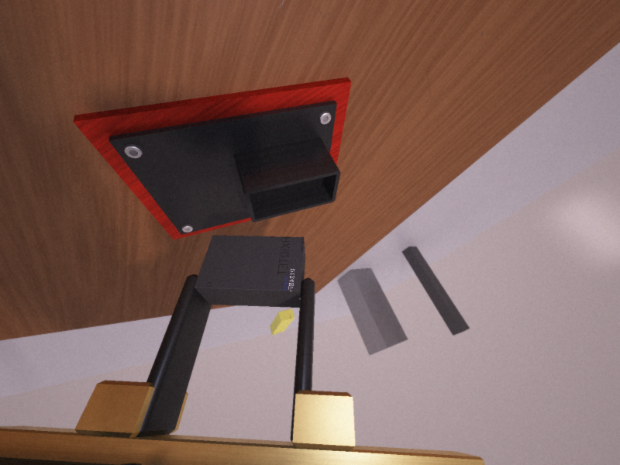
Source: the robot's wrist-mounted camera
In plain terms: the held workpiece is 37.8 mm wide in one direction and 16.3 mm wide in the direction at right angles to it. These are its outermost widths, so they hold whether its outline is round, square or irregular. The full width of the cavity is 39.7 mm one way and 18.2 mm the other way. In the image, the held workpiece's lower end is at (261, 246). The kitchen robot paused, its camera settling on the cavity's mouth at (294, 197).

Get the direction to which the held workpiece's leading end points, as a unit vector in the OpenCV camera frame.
[0.04, -0.79, 0.61]
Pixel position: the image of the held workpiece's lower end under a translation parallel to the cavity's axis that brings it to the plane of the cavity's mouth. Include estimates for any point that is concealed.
(253, 217)
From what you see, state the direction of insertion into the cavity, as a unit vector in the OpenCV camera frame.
[-0.33, -0.81, 0.49]
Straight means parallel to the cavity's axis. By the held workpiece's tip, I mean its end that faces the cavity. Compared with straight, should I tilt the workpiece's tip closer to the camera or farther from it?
Closer to the camera.
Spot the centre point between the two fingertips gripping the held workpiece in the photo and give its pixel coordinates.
(255, 286)
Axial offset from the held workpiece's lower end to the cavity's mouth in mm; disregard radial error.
16.8 mm
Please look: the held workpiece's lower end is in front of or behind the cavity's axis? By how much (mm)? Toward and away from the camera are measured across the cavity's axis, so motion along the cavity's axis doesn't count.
4.1 mm behind
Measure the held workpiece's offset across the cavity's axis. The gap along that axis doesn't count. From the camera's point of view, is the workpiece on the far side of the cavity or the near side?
The far side
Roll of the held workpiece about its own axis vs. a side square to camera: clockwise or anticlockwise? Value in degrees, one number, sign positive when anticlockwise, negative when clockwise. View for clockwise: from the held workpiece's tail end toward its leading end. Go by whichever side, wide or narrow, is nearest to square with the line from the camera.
16.0
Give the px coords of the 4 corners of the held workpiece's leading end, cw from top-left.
(212, 234), (304, 236), (305, 257), (224, 255)
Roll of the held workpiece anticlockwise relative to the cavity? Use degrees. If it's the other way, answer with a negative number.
2.8
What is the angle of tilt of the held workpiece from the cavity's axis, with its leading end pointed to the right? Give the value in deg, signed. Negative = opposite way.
21.2
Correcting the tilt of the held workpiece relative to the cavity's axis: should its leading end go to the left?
yes
